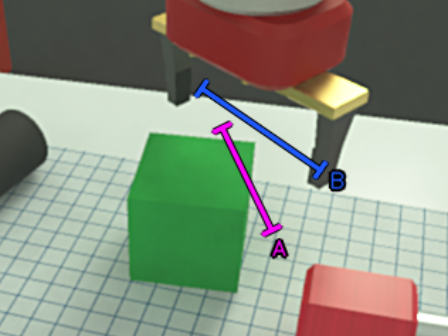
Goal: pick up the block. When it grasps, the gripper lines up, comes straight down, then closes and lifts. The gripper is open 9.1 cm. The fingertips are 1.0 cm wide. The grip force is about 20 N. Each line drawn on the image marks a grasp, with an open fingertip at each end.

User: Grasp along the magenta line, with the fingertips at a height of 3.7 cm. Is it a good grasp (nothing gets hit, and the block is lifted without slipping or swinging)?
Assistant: No
